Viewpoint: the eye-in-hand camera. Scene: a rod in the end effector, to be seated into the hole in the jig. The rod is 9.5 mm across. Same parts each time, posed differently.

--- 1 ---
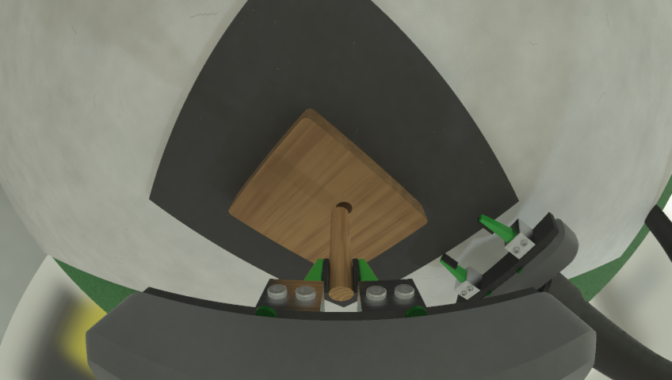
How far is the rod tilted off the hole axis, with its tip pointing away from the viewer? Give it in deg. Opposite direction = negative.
7
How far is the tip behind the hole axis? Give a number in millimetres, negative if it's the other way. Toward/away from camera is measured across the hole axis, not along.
-1
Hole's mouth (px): [343, 208]

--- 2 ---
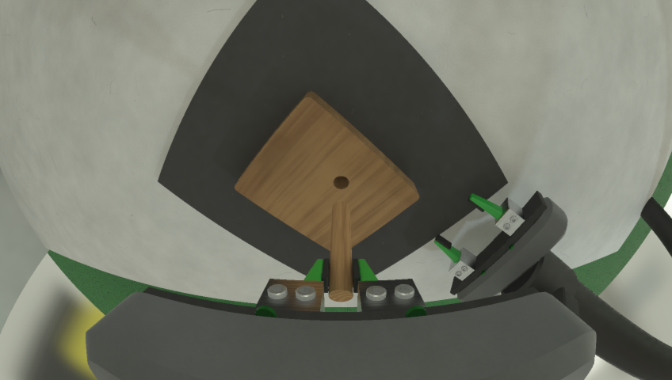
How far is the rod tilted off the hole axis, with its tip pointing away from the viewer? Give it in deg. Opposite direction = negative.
0
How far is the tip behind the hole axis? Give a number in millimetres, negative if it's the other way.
0
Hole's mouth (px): [341, 182]

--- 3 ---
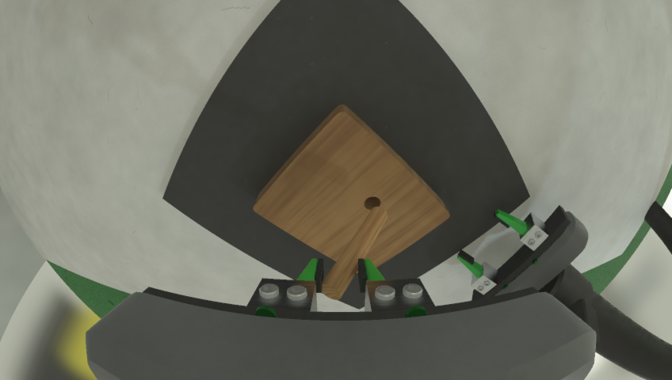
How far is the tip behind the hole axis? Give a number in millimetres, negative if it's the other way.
-3
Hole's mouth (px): [372, 203]

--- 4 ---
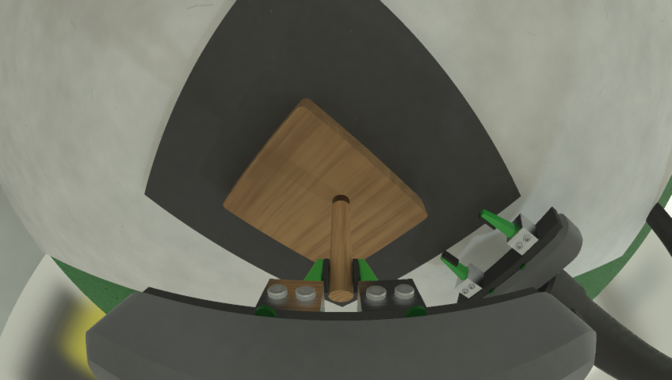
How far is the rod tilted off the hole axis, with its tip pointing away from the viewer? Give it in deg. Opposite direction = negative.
0
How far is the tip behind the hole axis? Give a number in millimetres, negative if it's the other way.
0
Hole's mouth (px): [340, 201]

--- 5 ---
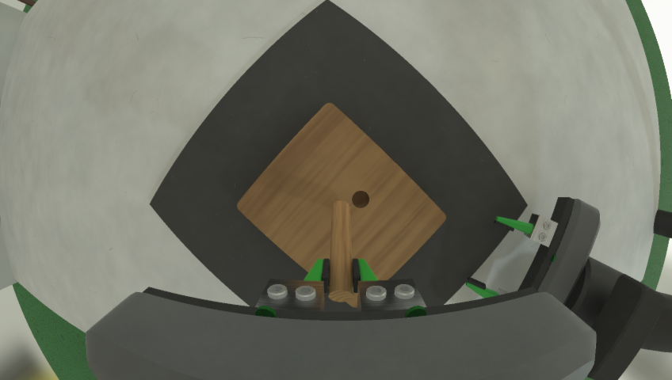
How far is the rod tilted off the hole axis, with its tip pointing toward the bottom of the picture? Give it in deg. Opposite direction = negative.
-30
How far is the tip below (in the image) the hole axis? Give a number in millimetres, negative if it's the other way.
4
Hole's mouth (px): [360, 199]

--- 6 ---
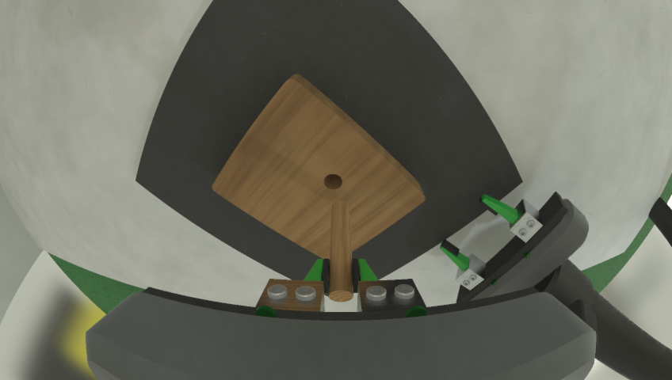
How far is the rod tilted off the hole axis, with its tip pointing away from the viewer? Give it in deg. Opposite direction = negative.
0
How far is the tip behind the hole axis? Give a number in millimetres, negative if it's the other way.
13
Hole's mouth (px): [333, 181]

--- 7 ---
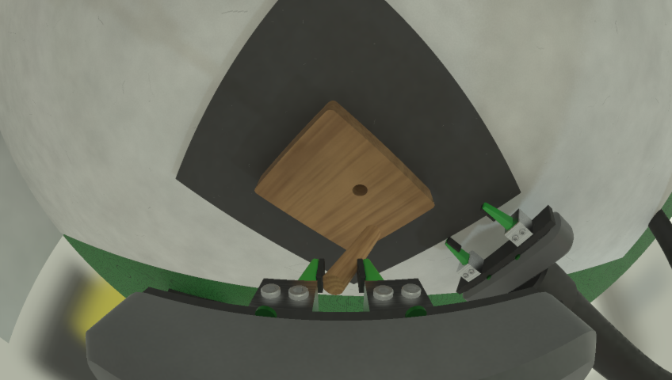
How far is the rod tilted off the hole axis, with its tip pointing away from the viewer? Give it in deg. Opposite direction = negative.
28
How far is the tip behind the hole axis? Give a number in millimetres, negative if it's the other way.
5
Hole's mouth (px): [359, 190]
